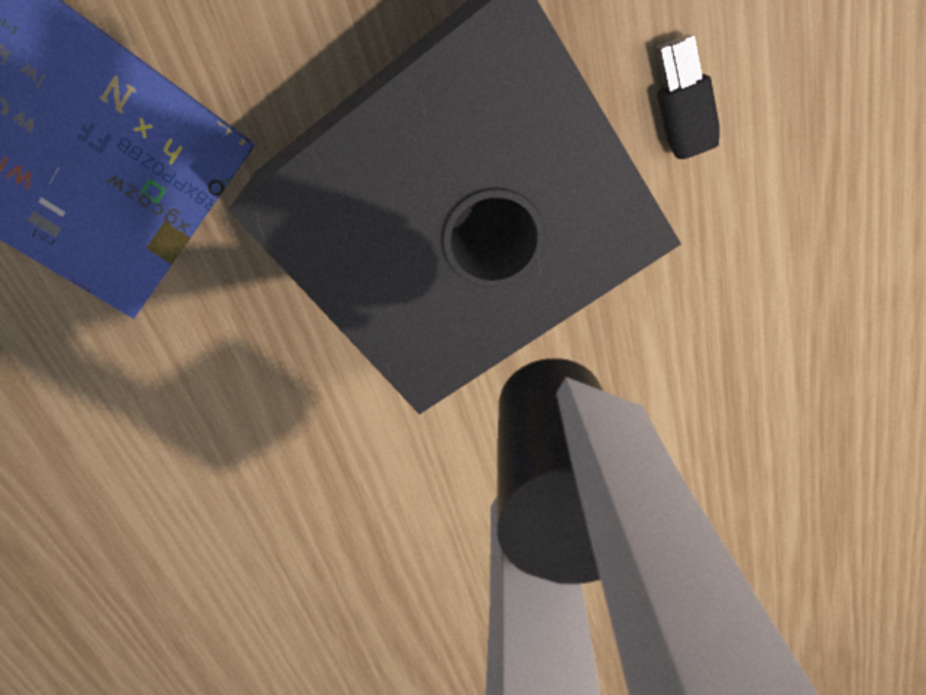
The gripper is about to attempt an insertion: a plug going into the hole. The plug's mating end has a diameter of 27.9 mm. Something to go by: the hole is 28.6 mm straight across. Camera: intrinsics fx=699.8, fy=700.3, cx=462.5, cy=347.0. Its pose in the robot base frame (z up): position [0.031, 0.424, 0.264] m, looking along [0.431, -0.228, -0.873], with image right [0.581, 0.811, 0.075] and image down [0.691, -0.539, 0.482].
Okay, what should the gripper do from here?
Tilt the plug's back end 4.2° right, pivoting on its tip. Move the plug 1 mm left and 14 mm toward the camera. Then guide it straight in.
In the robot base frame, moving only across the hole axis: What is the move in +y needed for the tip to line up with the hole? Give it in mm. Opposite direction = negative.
+3
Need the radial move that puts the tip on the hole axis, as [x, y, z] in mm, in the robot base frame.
[-13.5, 3.4, 0.0]
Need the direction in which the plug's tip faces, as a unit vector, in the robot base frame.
[0.04, 0.06, -1.00]
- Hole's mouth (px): (494, 240)
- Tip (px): (550, 403)
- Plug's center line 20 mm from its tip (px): (561, 455)
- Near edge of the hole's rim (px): (481, 200)
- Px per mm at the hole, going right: 3.1
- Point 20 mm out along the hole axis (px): (502, 263)
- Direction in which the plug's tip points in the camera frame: [0.00, -0.49, 0.87]
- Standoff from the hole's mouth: 77 mm
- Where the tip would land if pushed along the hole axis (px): (508, 276)
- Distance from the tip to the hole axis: 14 mm
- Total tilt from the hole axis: 4.3°
